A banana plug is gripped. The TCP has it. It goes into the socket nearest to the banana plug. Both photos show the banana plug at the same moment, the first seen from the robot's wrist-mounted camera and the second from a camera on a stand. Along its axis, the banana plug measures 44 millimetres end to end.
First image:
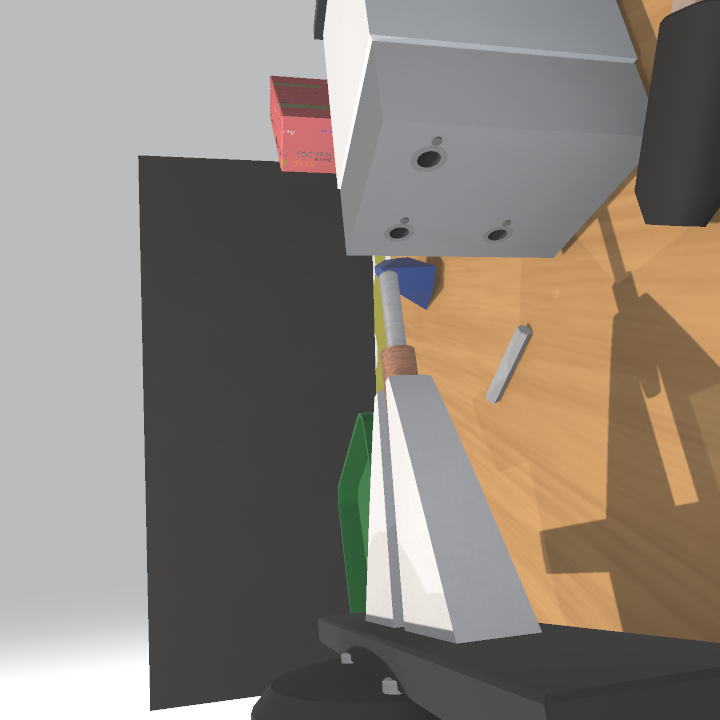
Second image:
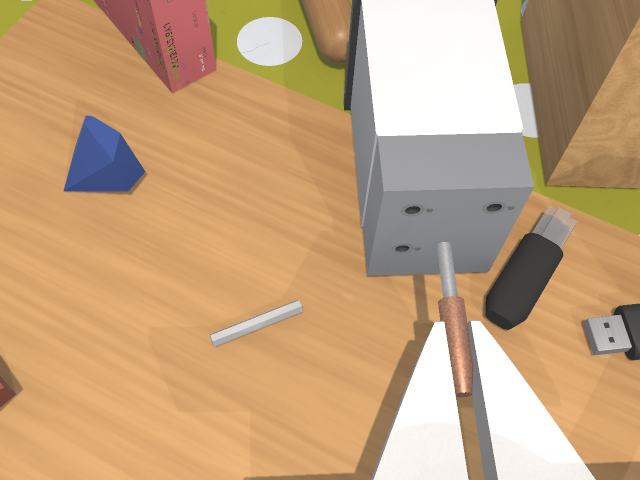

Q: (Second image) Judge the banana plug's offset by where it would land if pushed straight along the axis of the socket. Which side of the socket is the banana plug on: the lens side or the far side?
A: the lens side

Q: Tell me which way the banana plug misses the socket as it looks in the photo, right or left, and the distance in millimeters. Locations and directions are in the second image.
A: Right, 7.5 millimeters

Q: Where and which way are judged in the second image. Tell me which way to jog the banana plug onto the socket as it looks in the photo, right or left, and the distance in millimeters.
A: Left, 7.5 millimeters

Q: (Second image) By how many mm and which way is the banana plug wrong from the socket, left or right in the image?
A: 7.5 mm right
